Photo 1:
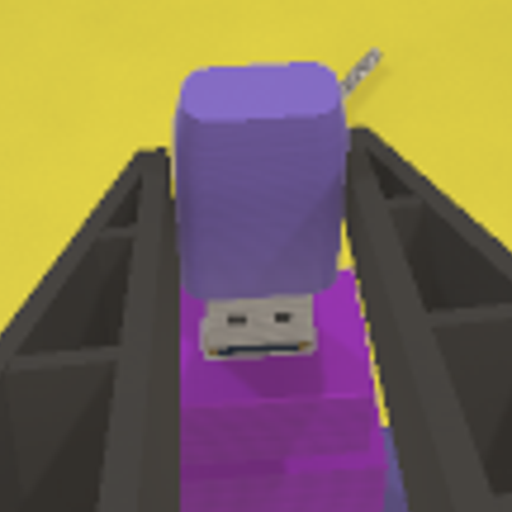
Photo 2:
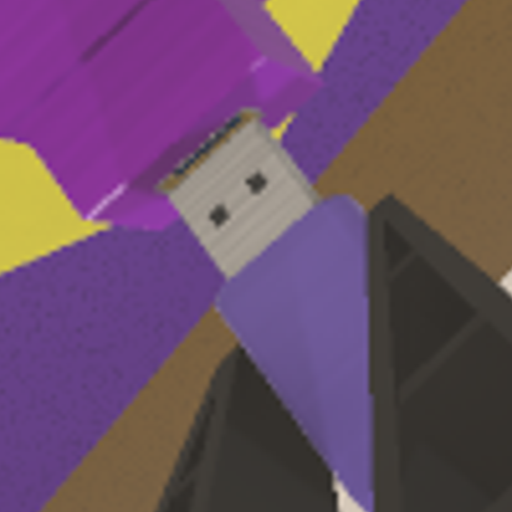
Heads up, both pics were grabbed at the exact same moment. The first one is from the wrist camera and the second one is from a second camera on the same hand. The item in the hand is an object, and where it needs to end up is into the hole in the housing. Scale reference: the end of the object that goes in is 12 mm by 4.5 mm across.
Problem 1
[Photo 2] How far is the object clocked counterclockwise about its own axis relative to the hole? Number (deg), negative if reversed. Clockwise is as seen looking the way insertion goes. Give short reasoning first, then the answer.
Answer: Across its leading end, its midline runs from (174,196) to (257,121)
Matched to the hole, that would run from (174,196) to (257,121)
So it's rolled about 0°
=> 0

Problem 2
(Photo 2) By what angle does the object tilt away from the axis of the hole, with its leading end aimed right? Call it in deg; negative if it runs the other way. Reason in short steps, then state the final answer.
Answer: Leading end at (215,159)
20 mm back along its center line: (327,310)
If it were straight, that would be at (328,309)
The difference has a component of 1.1 px left
At about 10.01 px/mm, that's 1.1 / 10.01 = 0.1 mm
Its rear end leans asin(0.1 / 20) = 0° that way
=> 0

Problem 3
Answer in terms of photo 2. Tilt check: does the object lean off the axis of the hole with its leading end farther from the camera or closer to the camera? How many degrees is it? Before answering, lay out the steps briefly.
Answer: If it were straight, the object would be seen about 70° from end-on
It's seen about 70° from end-on
Its rear end leans 70 - 70 = 0°
=> 0°

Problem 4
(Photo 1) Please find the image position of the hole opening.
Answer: (258,335)

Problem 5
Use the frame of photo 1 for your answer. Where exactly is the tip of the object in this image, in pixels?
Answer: (258,329)

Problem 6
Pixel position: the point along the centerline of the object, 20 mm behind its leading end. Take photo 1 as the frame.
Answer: (259,226)

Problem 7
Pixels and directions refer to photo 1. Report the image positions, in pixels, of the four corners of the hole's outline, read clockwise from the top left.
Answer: (205,321), (307,314), (312,349), (207,356)

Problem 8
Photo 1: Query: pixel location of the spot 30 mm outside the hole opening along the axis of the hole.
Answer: (258,174)

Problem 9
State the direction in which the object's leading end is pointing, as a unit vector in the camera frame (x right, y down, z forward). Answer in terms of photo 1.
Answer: [0.01, 0.73, 0.68]

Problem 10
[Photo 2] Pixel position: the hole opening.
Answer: (209,151)

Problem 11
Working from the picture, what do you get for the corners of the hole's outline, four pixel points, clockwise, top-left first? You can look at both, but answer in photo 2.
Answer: (157,187), (243,109), (261,115), (177,191)

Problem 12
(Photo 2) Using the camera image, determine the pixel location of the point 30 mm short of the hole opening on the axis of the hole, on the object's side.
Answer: (381,380)

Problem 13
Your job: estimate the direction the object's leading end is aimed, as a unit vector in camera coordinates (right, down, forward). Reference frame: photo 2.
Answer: [-0.58, -0.73, 0.36]

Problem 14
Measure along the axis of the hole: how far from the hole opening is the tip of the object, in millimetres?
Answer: 1.1 mm

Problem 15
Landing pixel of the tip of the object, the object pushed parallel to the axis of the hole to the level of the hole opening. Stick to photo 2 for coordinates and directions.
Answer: (209,151)

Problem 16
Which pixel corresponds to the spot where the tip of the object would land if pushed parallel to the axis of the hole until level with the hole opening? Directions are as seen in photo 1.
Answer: (258,334)
